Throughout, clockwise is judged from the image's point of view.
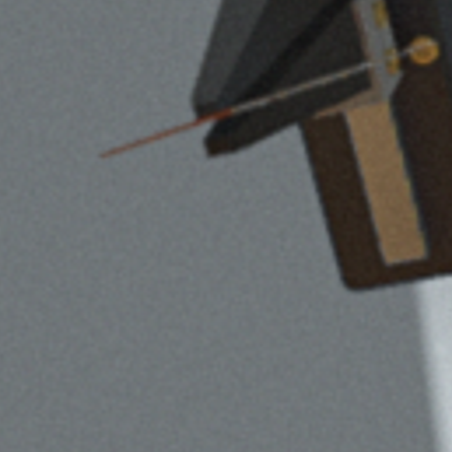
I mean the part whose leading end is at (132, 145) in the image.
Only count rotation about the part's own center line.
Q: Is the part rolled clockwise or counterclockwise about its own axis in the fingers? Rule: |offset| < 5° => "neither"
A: Counterclockwise
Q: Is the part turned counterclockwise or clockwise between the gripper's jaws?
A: Counterclockwise
